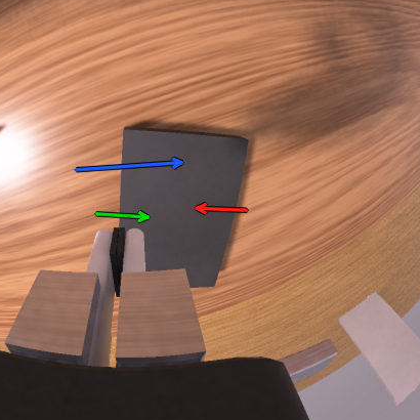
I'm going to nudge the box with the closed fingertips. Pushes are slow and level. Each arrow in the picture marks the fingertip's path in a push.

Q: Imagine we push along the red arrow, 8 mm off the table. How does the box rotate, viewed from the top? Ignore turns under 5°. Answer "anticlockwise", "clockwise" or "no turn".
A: anticlockwise
